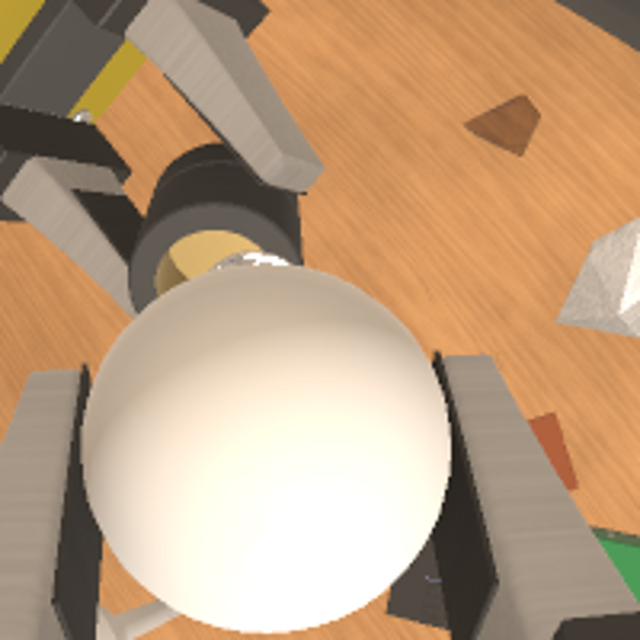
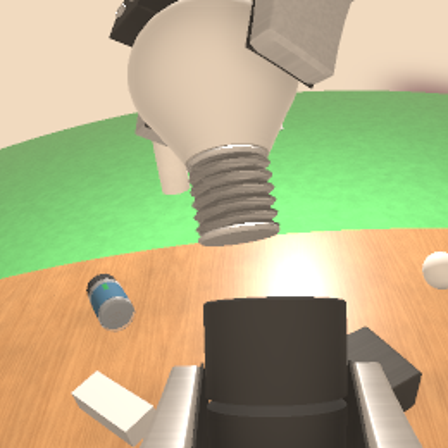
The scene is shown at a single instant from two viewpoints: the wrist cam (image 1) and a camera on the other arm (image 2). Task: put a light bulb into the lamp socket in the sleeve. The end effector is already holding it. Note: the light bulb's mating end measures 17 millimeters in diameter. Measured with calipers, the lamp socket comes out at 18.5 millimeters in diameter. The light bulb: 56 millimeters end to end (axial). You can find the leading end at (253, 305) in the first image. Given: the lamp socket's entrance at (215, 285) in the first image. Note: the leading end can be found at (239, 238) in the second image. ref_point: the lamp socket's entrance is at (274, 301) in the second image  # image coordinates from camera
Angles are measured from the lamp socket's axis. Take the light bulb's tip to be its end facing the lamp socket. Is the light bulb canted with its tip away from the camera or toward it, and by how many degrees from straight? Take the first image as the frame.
Tip away from the camera, 7°
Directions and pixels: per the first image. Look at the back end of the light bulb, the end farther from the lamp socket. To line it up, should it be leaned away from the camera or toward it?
Away
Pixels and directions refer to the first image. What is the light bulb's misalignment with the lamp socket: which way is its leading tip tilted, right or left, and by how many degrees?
Left, 2 degrees
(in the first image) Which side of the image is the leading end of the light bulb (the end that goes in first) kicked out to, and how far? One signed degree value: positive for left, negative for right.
2°
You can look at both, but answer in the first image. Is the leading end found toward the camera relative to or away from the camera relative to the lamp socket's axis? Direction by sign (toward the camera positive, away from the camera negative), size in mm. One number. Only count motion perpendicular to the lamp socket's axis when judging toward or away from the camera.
+4
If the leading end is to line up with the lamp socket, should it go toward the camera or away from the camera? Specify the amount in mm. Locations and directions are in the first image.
away, 4 mm
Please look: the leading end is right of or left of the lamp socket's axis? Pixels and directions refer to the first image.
right
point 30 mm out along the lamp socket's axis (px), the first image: (201, 395)
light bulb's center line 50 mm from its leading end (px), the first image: (272, 517)
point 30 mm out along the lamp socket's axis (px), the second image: (270, 154)
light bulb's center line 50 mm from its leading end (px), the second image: (206, 31)
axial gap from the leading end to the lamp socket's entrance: 13 mm
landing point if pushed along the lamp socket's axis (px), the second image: (241, 302)
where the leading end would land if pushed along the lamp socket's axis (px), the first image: (254, 265)
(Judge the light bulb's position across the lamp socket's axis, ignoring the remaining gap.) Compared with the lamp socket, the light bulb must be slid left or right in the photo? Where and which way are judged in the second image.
Right
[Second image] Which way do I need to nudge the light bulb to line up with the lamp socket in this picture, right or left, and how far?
Right, 6 mm
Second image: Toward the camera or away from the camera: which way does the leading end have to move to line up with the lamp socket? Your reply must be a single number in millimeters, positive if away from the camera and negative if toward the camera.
-2
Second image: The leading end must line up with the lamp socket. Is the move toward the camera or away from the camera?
toward
